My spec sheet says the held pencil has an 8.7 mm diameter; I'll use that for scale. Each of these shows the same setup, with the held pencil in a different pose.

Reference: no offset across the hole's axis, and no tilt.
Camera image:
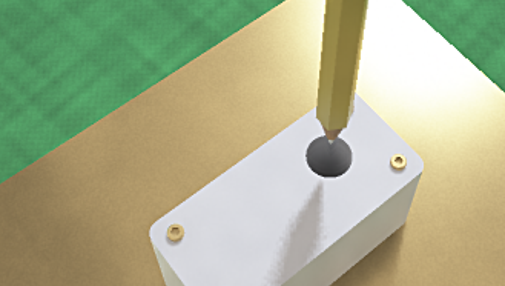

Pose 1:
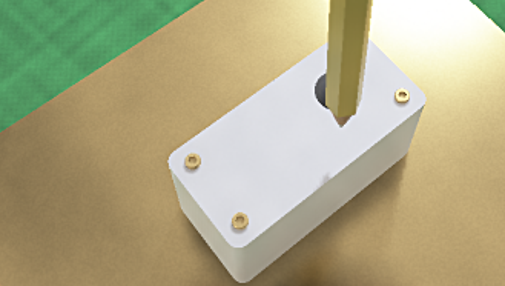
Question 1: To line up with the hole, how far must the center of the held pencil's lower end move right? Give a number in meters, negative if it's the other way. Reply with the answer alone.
-0.003
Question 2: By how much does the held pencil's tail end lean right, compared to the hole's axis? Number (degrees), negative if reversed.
-2
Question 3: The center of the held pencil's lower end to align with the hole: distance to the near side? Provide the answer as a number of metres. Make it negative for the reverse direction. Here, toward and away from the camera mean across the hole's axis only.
-0.015
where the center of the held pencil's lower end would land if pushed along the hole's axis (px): x=338, y=141

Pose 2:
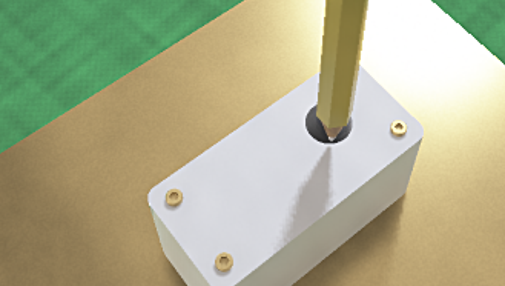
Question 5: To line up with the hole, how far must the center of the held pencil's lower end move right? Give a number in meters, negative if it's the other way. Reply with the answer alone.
-0.001
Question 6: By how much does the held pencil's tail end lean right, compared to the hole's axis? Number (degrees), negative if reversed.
0
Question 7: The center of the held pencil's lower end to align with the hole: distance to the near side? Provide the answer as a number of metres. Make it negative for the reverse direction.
-0.005
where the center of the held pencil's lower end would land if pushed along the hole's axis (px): x=331, y=142

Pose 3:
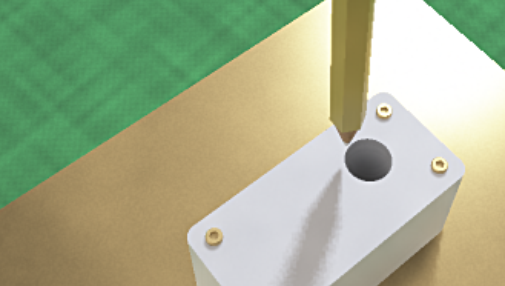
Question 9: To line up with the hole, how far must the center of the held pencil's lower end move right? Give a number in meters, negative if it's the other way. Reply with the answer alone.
0.006
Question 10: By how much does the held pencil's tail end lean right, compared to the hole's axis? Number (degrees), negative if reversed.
-2
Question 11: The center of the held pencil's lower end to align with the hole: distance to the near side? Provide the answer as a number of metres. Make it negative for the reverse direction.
0.000
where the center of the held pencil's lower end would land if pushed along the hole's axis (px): x=345, y=153

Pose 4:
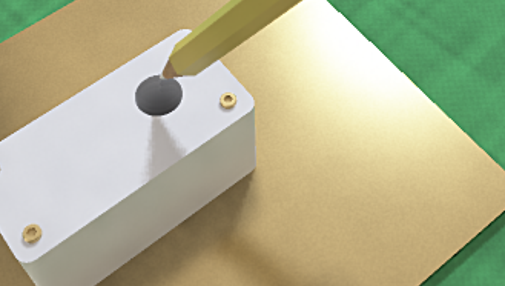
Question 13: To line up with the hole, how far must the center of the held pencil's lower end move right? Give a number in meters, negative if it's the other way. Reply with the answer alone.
-0.002
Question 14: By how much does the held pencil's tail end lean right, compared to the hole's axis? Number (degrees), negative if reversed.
27
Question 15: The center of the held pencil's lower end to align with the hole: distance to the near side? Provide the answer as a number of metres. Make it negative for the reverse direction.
0.001
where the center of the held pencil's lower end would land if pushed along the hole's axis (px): x=164, y=91

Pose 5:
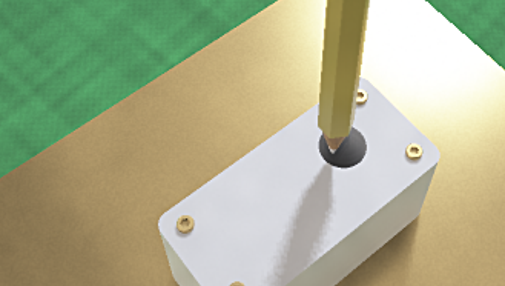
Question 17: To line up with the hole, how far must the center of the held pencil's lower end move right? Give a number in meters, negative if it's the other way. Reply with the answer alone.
0.002
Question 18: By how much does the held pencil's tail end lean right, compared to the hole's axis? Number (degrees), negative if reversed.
-1
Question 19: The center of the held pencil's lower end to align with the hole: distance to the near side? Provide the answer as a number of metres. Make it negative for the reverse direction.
-0.003
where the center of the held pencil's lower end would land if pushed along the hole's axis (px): x=332, y=153

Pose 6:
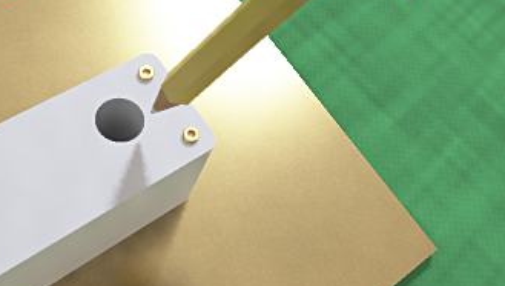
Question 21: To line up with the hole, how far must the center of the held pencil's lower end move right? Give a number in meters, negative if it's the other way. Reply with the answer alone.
-0.007
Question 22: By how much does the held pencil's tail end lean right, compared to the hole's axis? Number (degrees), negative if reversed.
16
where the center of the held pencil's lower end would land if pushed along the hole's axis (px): x=148, y=123

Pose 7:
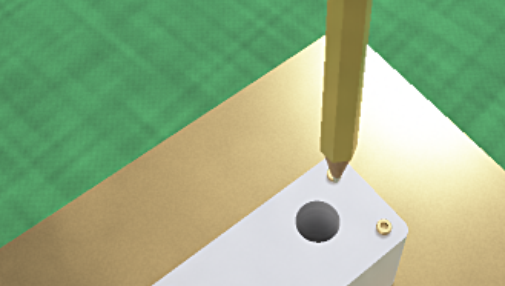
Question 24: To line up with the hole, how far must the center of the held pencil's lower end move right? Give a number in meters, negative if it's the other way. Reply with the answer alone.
-0.004
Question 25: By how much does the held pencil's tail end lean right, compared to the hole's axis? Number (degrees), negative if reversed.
-1
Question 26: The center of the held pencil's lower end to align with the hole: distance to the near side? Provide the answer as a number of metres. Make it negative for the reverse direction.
-0.002
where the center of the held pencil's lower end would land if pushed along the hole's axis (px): x=330, y=231
